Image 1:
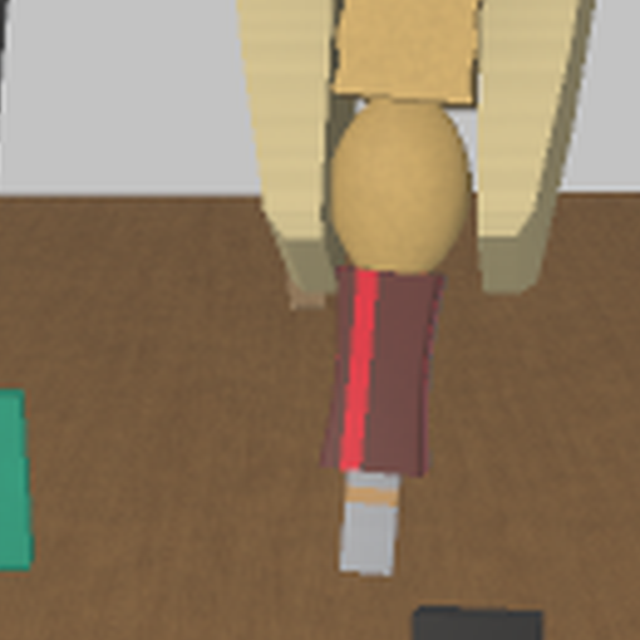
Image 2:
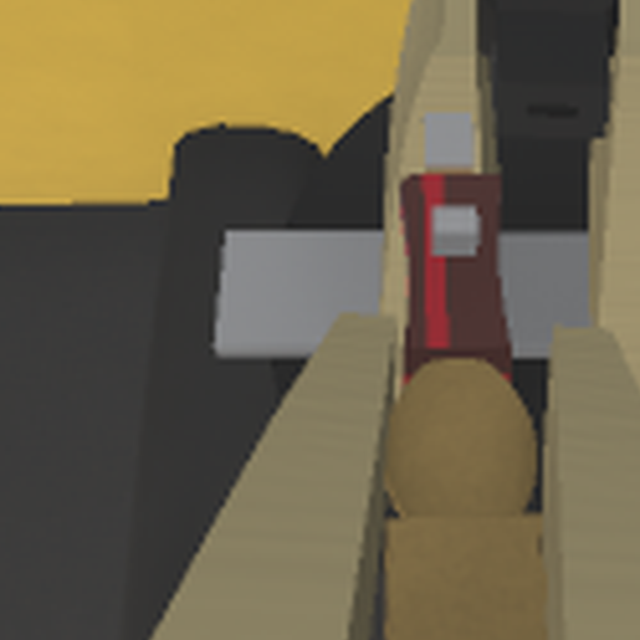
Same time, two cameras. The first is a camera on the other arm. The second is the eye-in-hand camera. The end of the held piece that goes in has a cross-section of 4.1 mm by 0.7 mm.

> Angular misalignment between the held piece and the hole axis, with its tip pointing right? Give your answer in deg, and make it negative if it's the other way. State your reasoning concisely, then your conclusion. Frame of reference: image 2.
Tip at [447, 115]
30 mm back along its center line: [459, 451]
If it were straight, that would be at [439, 424]
The difference has a component of 18.9 px right
At about 14.11 px/mm, that's 18.9 / 14.11 = 1.3 mm
Its back end leans asin(1.3 / 30) = 2° that way, so its tip points left
Answer: -2
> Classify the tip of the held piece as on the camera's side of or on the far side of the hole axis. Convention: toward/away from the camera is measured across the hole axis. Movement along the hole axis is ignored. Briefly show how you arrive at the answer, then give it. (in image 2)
Image 2: tip at [447, 115], hole at [552, 111]
Image 1: tip at [365, 571], hole at [479, 612]
Let g be the gap along the axis, d the offset away from image 2's camera, and s the offset to the right in image 2
s ≈ -9.0 mm
In image 2 it looks 0.0 mm out along the axis: 0.71 g + 0.7 d + 0.03 s = 0.0
In image 1 it looks 2.7 mm out along the axis: 0.99 g - 0.12 d = 2.7
Solving: g = 2.5 mm, d = -2.1 mm
Answer: Camera's side
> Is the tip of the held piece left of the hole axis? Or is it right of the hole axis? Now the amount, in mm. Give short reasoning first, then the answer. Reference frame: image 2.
Tip at [447, 115], hole at [552, 111]
Gap along the axis ≈ 2.5 mm
Pushed straight in, it lands at [448, 94]
Its miss has a component of 104.4 px left
Scale that way ≈ 11.58 px/mm
Offset = 104.4 / 11.58 = 9.0 mm
Answer: Left, 9.0 mm
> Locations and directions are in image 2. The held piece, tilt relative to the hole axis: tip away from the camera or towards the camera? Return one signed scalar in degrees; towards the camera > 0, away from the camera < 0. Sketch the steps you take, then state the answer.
Tip at [447, 115]
30 mm back along its center line: [459, 451]
If it were straight, that would be at [439, 424]
The difference has a component of 30.0 px away from the camera
At about 8.4 px/mm, that's 30.0 / 8.4 = 3.6 mm
Its back end leans asin(3.6 / 30) = 7° that way, so its tip points towards the camera
Answer: 7
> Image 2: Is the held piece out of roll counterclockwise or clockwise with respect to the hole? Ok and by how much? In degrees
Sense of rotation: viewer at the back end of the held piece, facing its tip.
Unclear from this view: somewhere between 4° clockwise and 32° counterclockwise. I'd look again from closer, or from another side.
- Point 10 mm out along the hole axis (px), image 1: [485, 481]
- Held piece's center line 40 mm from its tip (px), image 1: [411, 58]
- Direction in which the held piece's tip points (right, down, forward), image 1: [-0.09, 1.00, 0.03]
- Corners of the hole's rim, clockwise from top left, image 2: [526, 104], [580, 106], [578, 117], [525, 115]
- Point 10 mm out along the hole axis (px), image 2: [556, 199]
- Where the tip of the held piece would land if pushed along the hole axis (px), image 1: [364, 604]
